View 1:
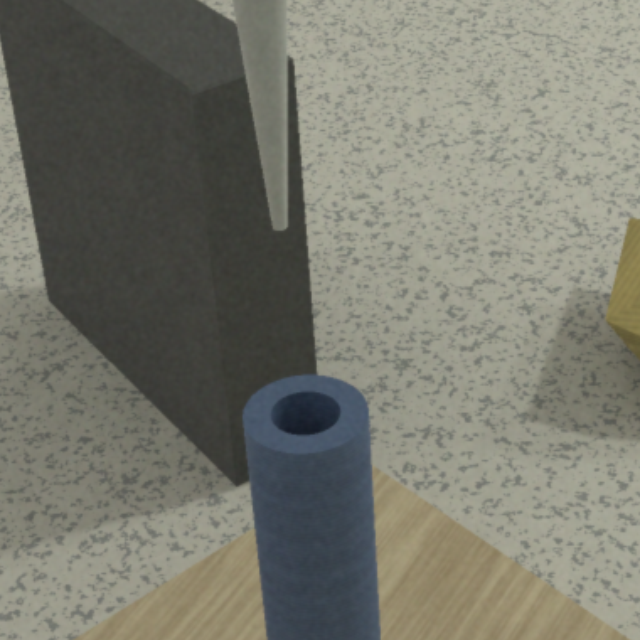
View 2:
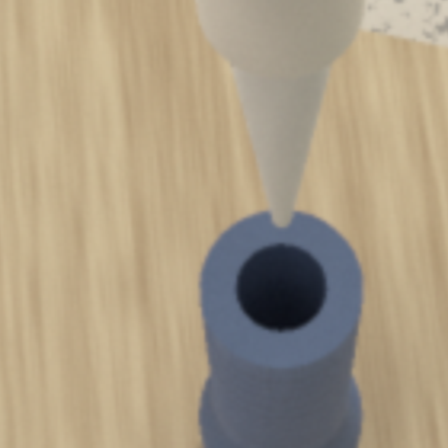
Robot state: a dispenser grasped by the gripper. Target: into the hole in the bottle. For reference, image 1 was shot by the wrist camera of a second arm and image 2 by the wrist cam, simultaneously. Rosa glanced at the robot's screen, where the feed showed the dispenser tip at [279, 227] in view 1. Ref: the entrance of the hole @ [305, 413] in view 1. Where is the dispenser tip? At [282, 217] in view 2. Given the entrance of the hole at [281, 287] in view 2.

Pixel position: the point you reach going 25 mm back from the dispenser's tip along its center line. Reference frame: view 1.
[261, 22]

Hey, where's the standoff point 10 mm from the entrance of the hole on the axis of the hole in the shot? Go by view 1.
[300, 347]

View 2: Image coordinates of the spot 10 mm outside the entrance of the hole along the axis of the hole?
[281, 257]

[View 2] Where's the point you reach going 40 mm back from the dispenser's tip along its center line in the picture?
[281, 26]

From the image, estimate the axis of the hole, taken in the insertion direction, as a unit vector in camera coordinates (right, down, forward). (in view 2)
[0.00, 0.28, 0.96]

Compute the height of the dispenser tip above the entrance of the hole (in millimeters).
28 mm

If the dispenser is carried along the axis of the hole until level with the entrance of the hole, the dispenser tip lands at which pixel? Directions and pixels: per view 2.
[281, 307]

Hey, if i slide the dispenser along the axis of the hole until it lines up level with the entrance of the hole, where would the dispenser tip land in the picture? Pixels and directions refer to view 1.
[296, 421]

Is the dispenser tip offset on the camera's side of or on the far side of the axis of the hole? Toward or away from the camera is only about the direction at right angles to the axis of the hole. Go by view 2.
camera's side
